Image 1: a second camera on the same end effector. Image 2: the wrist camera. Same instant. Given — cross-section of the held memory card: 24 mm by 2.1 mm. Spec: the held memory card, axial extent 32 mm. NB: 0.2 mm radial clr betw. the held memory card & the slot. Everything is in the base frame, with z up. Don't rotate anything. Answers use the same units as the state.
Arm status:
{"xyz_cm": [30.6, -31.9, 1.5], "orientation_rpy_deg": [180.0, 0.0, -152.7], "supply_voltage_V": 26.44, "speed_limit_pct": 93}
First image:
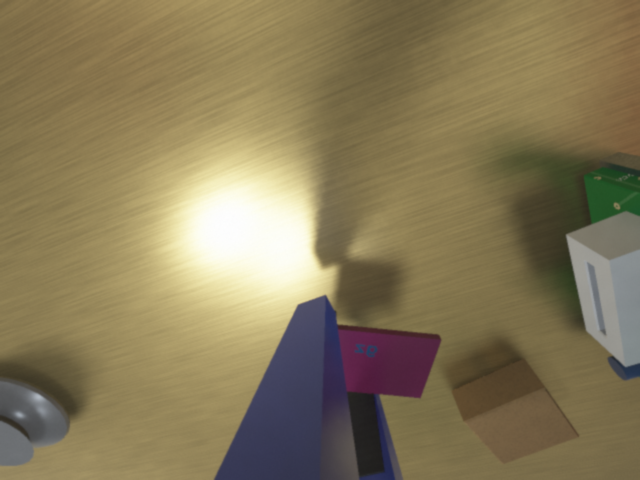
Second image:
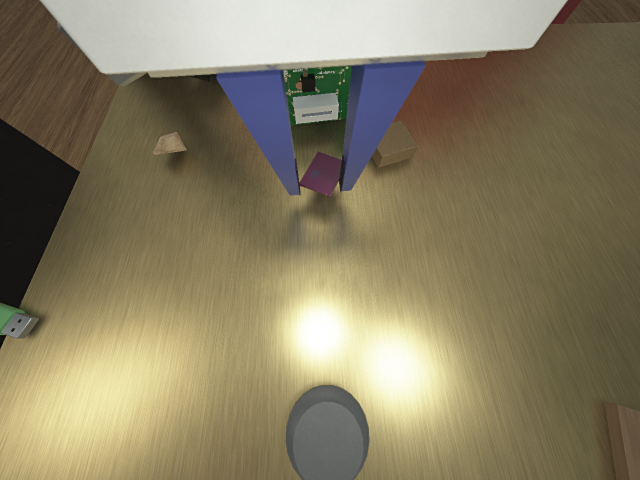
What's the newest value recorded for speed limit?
93%
